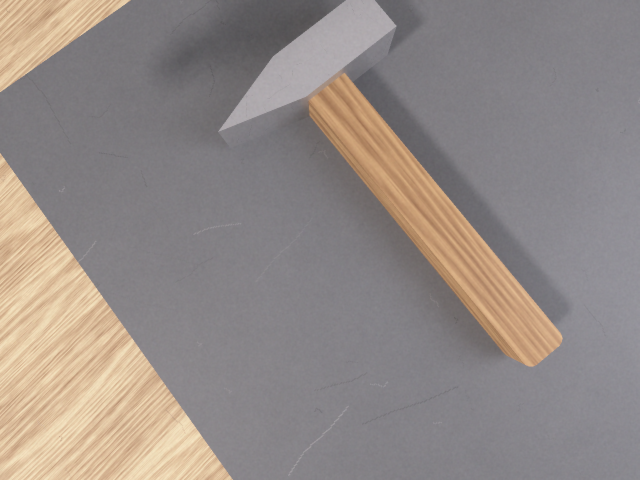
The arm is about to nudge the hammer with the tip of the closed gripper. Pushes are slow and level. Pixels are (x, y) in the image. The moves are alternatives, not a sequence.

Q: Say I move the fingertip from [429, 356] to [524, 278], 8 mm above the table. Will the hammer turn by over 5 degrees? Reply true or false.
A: true

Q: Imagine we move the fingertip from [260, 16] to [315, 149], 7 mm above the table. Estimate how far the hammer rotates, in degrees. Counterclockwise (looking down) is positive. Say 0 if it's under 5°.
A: 43

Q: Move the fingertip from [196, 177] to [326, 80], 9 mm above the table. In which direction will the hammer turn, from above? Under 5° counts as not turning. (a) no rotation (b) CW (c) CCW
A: b

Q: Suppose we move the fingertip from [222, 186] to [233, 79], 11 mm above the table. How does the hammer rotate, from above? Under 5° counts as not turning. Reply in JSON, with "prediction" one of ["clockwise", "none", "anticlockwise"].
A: {"prediction": "clockwise"}

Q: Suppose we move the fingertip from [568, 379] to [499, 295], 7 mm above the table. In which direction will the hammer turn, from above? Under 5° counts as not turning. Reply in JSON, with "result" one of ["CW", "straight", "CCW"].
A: {"result": "straight"}

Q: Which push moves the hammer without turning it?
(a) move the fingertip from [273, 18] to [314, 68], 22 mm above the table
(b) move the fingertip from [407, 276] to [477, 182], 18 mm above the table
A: (a)

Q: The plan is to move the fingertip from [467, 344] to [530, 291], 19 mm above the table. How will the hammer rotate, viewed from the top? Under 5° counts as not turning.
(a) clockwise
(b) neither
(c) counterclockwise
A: c

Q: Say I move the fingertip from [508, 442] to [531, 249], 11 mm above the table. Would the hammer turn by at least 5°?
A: Yes.

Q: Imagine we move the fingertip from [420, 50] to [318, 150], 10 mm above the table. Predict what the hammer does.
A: It slides, and turns clockwise by about 45° (seen from above).

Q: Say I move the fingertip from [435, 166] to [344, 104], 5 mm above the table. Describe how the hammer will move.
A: It slides, and turns clockwise by about 20° (seen from above).
